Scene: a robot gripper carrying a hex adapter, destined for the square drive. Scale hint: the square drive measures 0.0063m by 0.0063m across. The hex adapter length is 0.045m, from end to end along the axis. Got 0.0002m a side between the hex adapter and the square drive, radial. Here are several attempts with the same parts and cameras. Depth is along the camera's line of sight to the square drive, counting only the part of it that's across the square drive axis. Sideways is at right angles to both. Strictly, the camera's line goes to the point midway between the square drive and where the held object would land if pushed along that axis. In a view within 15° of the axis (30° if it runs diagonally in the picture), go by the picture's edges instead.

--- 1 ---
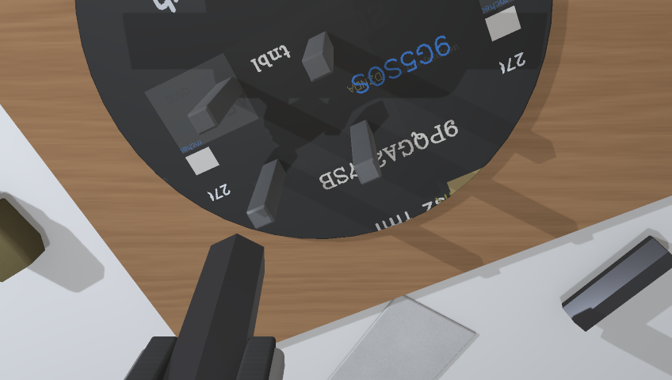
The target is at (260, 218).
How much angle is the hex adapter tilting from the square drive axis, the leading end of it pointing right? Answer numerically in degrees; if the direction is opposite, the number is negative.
-2
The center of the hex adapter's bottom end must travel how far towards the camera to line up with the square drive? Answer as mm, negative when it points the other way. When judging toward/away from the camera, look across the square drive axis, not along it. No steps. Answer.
-2.4
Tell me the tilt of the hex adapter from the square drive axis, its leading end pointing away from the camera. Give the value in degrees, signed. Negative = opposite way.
-2
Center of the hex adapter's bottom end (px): (238, 258)
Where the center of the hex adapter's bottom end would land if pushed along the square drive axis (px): (254, 208)

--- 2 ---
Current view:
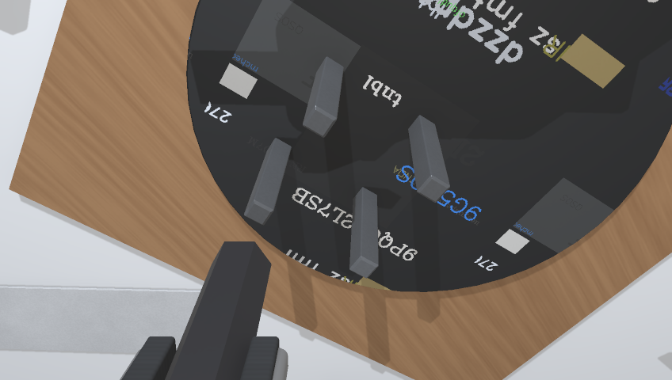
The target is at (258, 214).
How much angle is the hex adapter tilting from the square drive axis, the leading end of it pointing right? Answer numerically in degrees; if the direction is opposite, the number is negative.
0
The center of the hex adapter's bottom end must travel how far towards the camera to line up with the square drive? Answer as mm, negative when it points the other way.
+2.3
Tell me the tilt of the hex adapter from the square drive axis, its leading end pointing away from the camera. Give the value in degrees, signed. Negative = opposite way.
+9
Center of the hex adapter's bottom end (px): (241, 263)
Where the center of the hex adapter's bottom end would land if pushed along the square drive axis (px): (255, 220)

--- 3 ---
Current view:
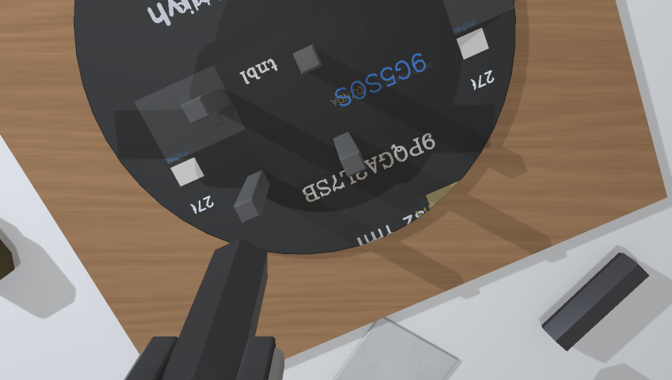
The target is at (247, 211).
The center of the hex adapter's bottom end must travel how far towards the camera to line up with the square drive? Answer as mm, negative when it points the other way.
+3.7
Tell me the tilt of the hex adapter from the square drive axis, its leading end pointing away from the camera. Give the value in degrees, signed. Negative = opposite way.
-10
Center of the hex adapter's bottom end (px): (241, 263)
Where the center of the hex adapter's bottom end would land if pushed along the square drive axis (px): (253, 225)

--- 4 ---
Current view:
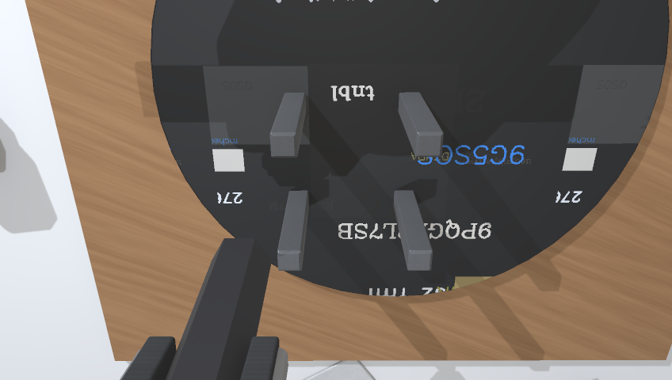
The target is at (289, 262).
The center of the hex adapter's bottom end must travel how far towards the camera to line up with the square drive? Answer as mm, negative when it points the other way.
-3.3
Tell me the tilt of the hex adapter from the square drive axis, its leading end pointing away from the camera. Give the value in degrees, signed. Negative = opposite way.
-2
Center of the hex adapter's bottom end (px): (242, 259)
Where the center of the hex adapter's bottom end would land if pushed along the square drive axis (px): (247, 242)

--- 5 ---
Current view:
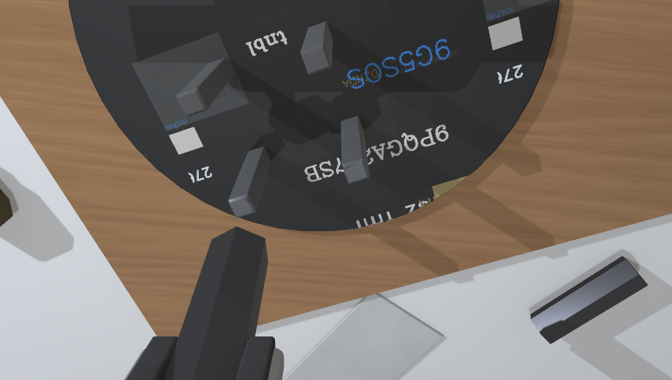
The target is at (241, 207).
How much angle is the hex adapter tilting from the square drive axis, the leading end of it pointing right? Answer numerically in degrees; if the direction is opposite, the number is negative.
-2
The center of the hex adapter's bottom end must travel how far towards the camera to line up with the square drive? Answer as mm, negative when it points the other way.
-3.2
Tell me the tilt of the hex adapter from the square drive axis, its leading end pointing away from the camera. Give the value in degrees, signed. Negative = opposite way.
-5
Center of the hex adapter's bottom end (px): (240, 250)
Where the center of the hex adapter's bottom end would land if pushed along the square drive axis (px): (255, 201)

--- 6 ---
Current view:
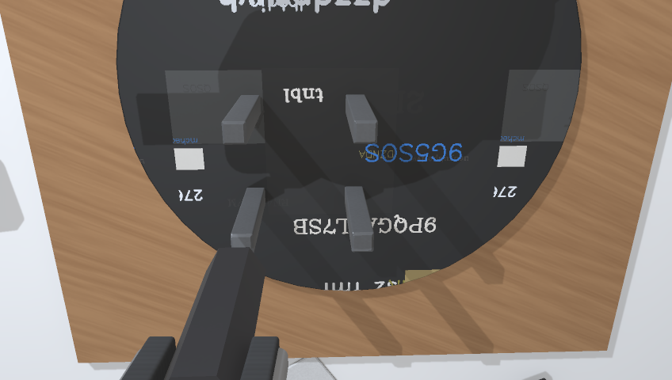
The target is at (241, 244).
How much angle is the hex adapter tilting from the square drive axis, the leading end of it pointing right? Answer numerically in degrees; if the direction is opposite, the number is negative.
0
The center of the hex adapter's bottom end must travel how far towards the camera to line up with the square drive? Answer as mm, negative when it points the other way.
-3.3
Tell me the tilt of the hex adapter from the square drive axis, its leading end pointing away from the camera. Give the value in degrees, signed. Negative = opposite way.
0
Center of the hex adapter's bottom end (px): (236, 269)
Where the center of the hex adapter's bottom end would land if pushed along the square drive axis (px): (246, 235)

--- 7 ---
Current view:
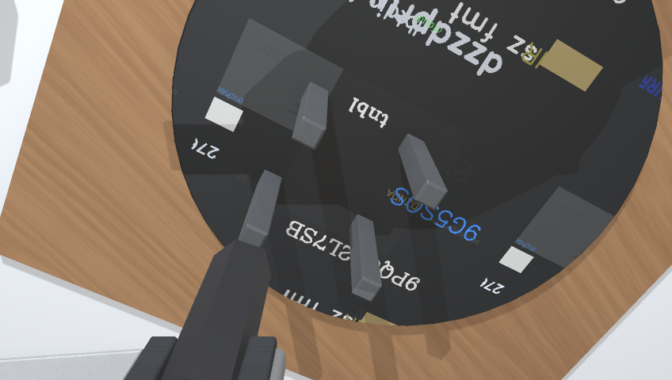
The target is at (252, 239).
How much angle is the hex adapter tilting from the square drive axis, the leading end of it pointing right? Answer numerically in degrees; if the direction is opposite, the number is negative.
+1
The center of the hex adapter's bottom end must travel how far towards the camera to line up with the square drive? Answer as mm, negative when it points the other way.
+1.9
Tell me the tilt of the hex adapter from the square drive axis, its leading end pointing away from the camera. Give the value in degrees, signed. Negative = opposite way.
0
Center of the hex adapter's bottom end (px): (242, 264)
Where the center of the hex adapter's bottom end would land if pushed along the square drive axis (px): (248, 244)

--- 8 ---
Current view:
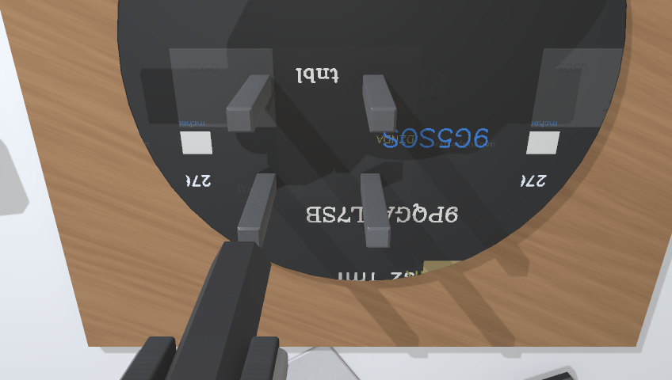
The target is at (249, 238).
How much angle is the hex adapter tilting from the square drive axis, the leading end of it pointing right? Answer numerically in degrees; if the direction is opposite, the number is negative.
0
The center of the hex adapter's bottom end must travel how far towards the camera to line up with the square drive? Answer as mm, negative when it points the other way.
0.0
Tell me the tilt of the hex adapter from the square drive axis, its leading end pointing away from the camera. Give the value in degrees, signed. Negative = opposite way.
0
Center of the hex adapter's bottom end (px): (241, 263)
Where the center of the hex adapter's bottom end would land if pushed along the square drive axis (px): (249, 238)
